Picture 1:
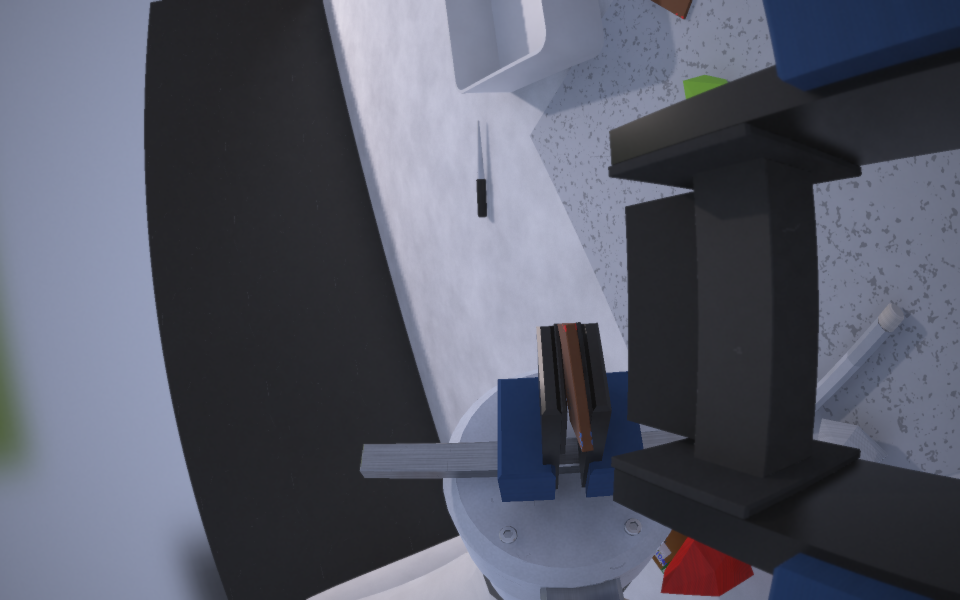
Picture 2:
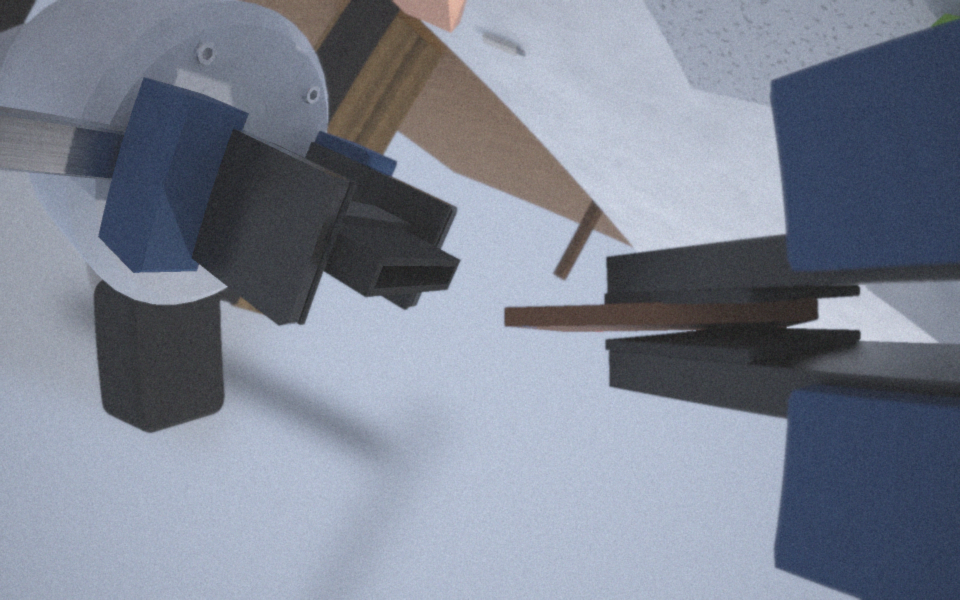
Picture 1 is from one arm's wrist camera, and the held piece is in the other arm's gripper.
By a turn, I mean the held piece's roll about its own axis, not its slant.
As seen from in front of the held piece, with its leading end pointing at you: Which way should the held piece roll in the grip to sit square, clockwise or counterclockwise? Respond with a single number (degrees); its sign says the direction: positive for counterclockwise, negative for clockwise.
-5
